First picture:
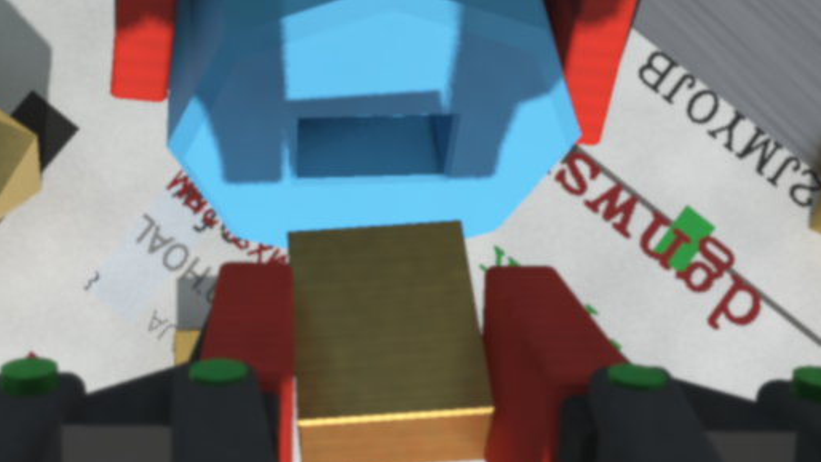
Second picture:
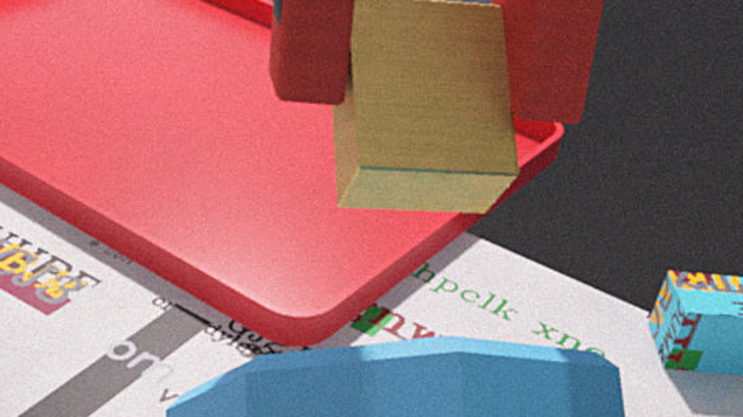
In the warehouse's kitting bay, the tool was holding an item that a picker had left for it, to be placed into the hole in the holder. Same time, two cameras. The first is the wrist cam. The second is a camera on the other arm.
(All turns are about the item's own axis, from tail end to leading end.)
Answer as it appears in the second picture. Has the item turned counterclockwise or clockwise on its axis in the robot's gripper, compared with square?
Clockwise
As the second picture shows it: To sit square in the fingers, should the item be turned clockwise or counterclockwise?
Counterclockwise
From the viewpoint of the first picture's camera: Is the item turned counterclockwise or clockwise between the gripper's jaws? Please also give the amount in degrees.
4° counterclockwise
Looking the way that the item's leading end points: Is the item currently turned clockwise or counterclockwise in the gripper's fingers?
Counterclockwise
